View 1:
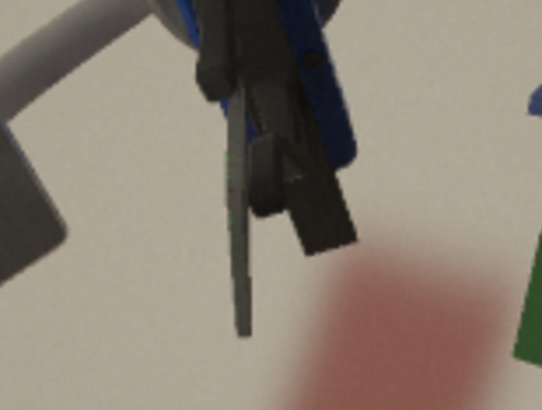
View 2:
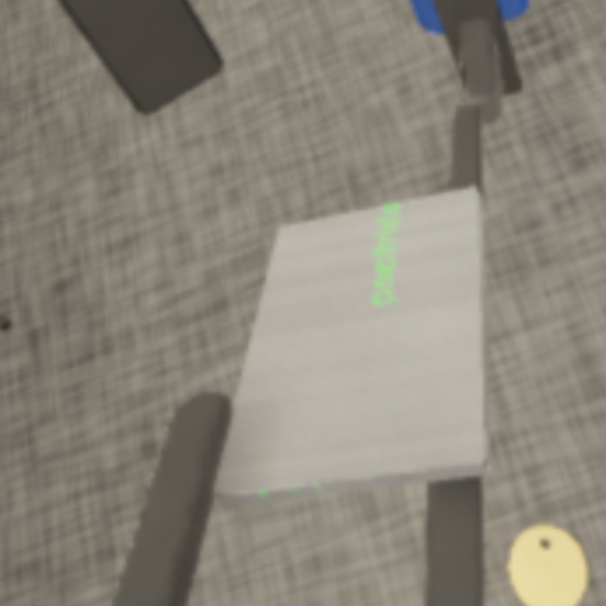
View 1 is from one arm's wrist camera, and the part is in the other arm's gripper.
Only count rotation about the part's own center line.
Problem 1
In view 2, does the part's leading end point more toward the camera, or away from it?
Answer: away
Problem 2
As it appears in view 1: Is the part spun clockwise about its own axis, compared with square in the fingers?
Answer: yes
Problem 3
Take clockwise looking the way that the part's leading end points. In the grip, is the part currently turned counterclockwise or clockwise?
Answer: counterclockwise
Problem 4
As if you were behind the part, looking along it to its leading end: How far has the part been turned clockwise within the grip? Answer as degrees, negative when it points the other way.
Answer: -17
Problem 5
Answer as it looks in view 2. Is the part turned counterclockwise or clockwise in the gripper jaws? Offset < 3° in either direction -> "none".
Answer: counterclockwise
